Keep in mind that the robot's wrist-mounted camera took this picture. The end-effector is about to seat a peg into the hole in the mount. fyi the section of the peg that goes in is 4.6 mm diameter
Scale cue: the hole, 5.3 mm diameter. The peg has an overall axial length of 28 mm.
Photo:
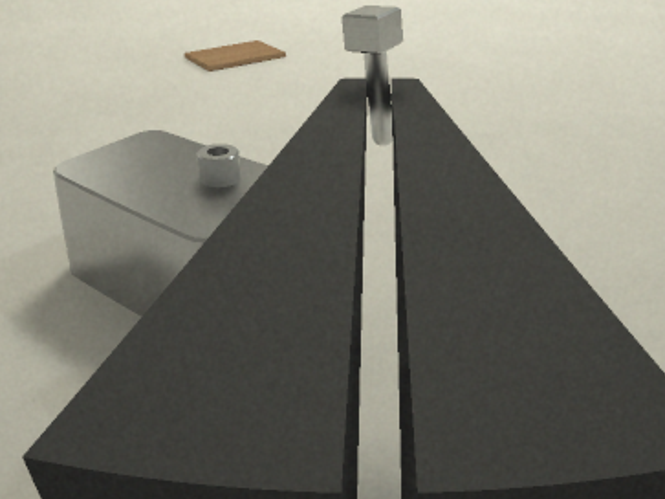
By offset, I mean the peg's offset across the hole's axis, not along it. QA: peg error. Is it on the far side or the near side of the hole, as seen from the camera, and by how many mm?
Near side, 22.4 mm

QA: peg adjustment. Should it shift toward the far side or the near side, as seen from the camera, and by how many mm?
Far side, 22.4 mm

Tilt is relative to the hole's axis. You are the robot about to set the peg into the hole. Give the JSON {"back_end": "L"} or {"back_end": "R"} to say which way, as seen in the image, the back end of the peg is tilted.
{"back_end": "L"}

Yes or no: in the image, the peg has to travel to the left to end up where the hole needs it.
Yes

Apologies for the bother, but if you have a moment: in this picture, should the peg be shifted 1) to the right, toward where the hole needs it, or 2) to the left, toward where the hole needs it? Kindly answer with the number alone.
2
